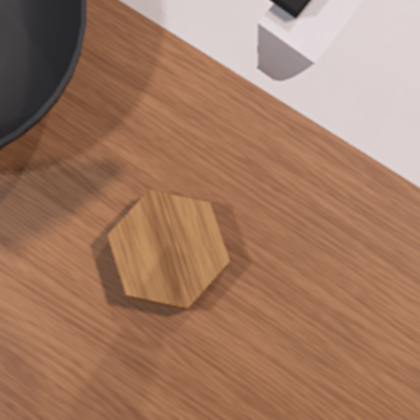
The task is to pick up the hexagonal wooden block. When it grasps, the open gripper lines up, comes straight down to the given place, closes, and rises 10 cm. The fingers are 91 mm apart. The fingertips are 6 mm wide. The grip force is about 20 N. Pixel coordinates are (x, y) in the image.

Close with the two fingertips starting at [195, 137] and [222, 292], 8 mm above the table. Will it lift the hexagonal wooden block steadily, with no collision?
No.
